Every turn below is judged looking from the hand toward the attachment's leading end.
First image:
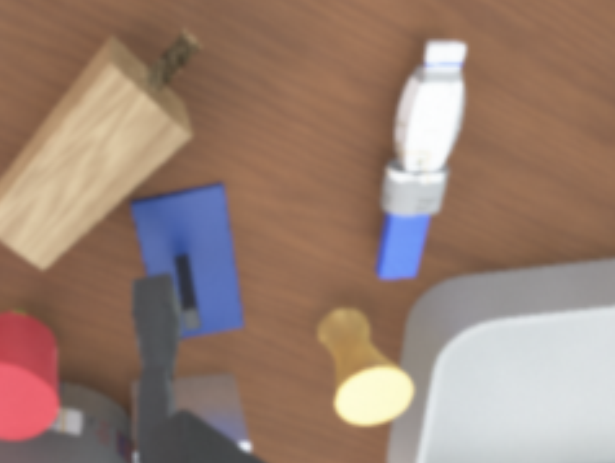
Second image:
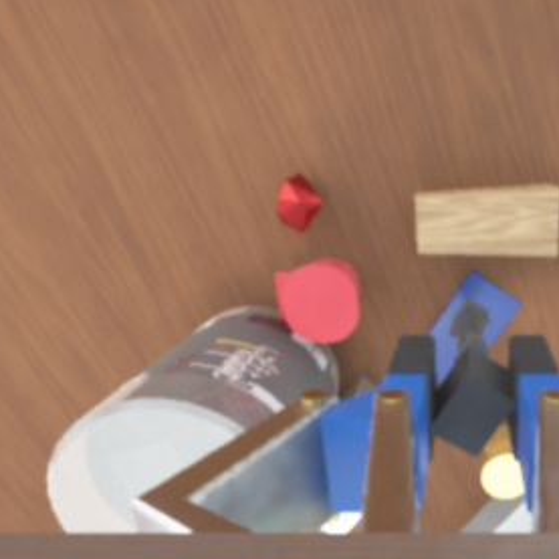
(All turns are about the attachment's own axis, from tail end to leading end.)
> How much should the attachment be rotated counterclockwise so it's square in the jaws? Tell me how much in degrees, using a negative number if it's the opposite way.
31.9
